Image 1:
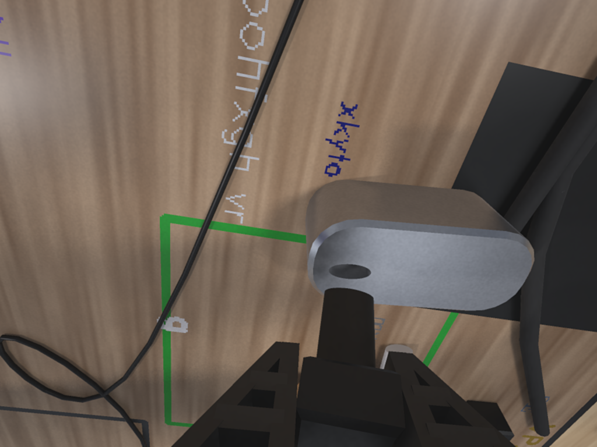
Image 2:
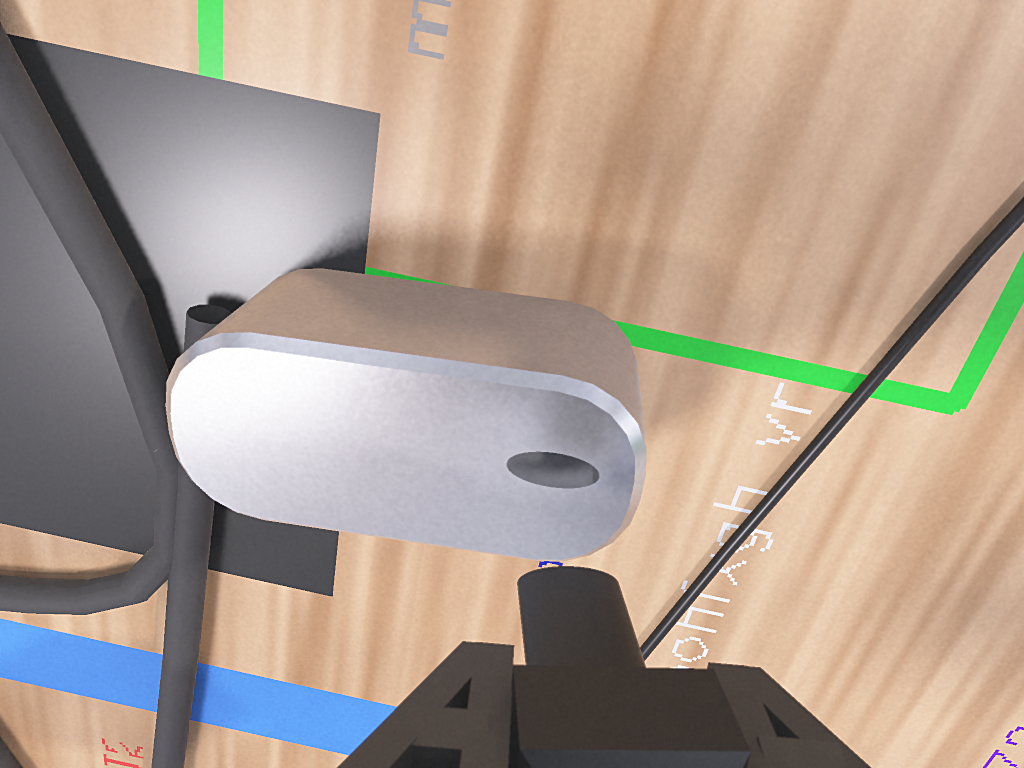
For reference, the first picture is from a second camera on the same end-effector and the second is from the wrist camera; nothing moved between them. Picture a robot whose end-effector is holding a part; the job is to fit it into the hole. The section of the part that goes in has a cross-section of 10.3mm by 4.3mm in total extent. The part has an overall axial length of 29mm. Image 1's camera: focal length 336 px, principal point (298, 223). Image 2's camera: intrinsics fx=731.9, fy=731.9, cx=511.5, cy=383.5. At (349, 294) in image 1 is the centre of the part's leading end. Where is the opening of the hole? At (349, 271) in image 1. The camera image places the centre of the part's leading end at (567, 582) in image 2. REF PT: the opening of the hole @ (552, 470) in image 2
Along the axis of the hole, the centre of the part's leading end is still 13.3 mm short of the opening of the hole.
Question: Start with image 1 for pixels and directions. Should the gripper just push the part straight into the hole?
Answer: Not yet. Tilt the part's tail end 10 deg to the right and 4 deg nearer to the camera, pivoting on its tip. Shift the part 1.3 mm to the right and 5.0 mm further from the camera. Then push it straight in.
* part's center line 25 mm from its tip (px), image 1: (343, 419)
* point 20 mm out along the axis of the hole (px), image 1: (363, 334)
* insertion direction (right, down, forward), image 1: [-0.01, -0.50, 0.86]
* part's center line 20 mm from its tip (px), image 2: (601, 740)
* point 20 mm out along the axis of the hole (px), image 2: (540, 591)
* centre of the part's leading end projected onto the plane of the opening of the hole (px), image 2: (572, 504)
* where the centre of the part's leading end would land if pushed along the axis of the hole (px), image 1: (341, 257)
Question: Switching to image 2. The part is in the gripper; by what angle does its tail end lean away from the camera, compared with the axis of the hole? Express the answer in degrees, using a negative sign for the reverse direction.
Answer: -7
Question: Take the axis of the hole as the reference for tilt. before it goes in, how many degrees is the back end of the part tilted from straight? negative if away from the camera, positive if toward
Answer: +7°
